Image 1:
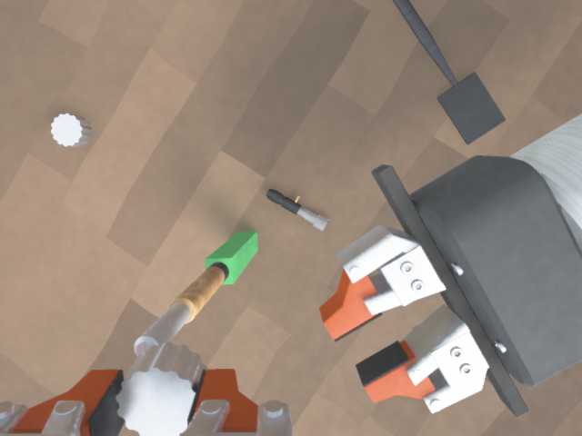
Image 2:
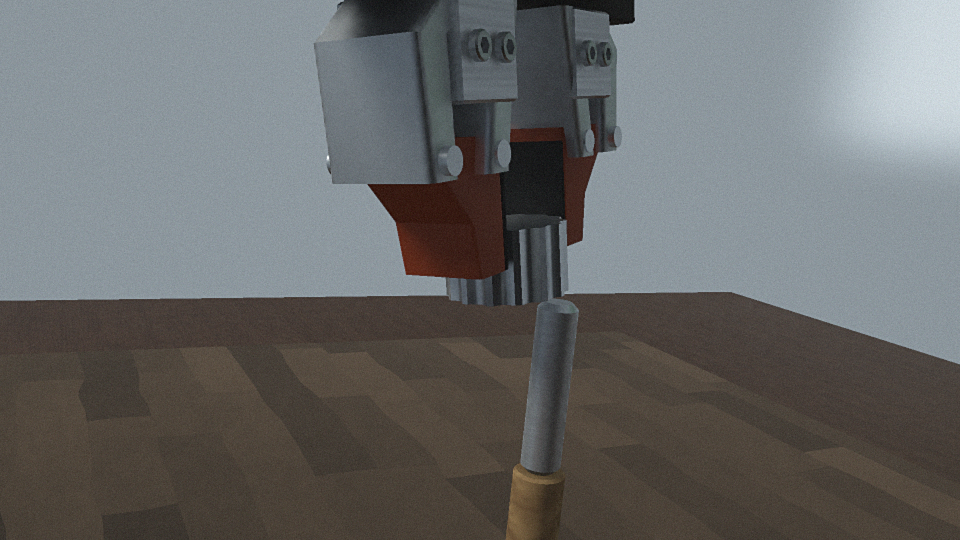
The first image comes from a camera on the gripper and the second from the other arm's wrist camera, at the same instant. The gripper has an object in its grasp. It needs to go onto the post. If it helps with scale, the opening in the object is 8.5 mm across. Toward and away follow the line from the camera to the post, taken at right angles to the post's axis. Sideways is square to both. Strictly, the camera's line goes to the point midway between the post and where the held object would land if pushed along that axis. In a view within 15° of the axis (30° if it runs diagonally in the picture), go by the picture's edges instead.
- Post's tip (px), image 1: (144, 350)
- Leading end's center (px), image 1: (170, 375)
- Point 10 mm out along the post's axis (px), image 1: (130, 365)
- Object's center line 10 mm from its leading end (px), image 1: (161, 396)
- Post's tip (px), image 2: (558, 301)
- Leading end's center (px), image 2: (507, 291)
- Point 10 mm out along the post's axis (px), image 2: (564, 252)
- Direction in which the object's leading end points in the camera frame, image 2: [0.05, 0.98, 0.19]
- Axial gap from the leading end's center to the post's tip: 1.8 mm
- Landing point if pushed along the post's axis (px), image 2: (506, 301)
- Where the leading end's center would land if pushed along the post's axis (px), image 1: (172, 372)

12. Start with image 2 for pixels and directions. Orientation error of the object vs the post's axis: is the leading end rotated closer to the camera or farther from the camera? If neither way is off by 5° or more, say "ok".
ok

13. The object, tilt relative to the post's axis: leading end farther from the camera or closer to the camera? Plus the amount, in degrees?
1° farther

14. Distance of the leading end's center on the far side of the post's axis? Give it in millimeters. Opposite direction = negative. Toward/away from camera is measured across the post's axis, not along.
-4.7

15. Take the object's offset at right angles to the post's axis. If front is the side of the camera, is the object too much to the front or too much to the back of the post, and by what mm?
Too much to the front, 4.7 mm.

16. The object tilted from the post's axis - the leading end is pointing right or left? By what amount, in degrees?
8° right
